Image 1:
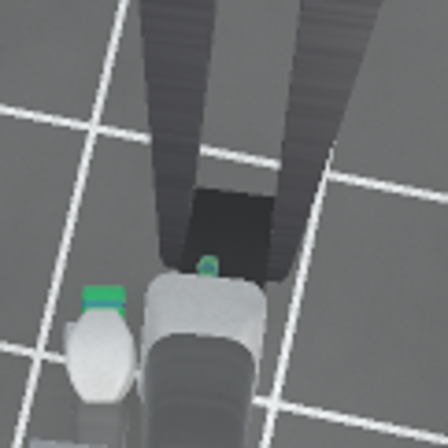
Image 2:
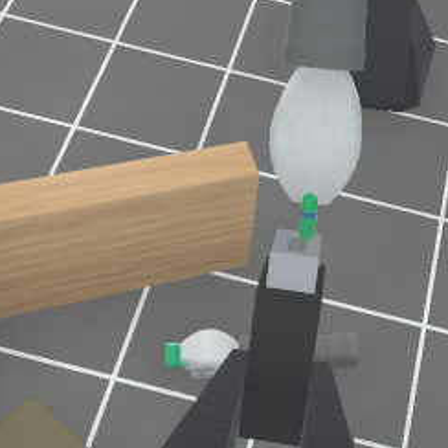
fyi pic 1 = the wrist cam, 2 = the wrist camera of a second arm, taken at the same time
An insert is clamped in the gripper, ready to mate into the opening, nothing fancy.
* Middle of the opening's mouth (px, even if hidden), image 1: (210, 368)
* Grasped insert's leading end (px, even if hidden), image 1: (205, 289)
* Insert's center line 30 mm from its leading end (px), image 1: (197, 402)
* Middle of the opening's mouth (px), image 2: (297, 242)
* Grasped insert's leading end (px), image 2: (307, 229)
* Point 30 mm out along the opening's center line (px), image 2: (321, 71)
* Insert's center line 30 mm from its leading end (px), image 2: (326, 36)
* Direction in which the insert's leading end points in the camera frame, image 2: [-0.08, 0.91, 0.40]
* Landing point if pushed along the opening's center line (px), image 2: (302, 268)
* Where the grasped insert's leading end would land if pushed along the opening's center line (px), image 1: (209, 266)

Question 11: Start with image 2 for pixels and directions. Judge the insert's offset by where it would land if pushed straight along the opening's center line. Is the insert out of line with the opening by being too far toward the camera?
Yes

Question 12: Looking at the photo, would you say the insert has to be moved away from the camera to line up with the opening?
Yes

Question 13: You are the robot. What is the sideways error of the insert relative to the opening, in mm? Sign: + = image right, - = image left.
+1.4 mm

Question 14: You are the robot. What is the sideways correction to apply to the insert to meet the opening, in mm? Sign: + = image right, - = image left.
-1.4 mm

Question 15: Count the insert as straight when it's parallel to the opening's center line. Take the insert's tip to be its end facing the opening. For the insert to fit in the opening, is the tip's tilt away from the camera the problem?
Yes

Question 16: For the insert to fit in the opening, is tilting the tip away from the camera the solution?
No

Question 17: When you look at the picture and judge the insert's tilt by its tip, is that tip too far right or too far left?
The tip is too far right.

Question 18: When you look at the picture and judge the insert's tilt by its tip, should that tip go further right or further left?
The tip should go further left.

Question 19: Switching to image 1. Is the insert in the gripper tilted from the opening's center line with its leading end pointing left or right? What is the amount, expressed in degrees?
Left, 2°

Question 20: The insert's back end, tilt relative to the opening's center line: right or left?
Right
